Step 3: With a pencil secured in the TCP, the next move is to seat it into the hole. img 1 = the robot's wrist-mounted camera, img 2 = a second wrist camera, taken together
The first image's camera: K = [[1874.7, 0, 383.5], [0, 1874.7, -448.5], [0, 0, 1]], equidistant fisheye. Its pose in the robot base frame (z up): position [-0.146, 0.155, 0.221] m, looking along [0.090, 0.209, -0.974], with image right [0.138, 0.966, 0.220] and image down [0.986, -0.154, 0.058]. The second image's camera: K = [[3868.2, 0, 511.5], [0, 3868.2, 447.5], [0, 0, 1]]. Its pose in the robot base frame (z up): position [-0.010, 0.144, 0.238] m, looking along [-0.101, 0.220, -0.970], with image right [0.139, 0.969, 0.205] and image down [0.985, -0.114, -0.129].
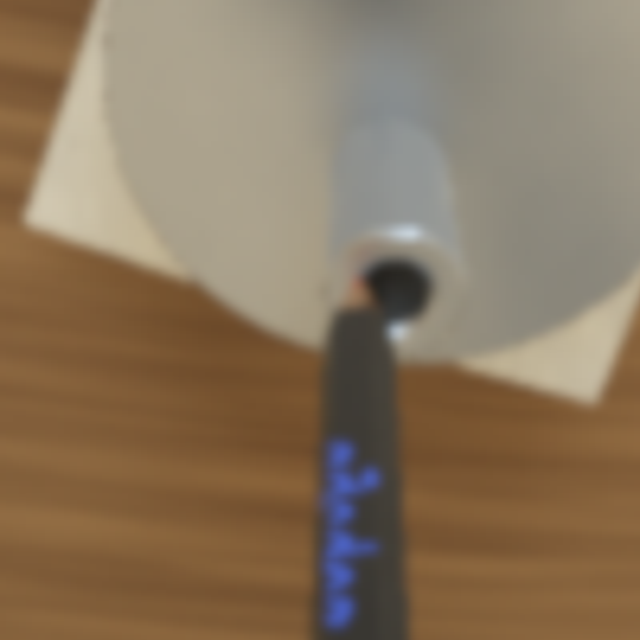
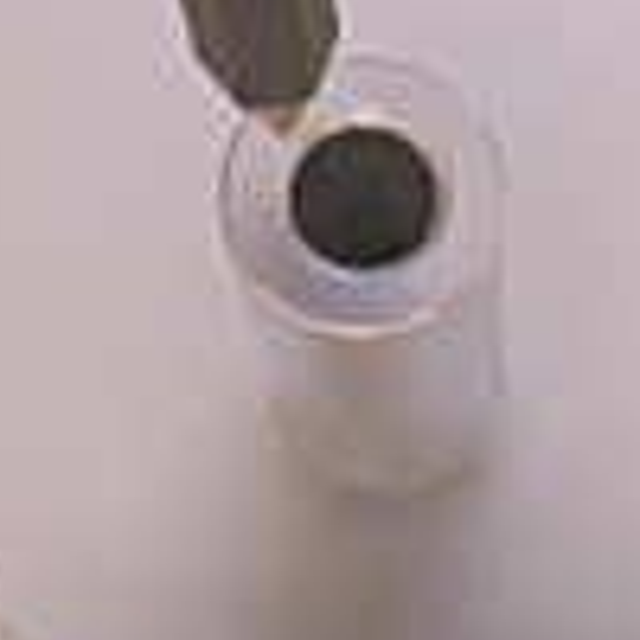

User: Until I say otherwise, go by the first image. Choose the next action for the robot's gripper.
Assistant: Shift the pencil 4 mm right and 3 mm farther from the camera. Then push it straight in.
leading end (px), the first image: [358, 281]
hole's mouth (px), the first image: [395, 295]
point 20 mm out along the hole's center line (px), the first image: [399, 366]
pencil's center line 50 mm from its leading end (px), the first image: [359, 488]
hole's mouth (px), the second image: [362, 193]
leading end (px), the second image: [285, 131]
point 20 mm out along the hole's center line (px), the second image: [347, 85]
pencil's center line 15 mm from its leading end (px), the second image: [268, 47]
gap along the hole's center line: 3 mm
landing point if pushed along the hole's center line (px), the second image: [287, 145]
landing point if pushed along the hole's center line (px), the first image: [358, 273]

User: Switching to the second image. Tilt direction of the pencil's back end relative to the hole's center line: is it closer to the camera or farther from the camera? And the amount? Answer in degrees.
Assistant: 0.0°
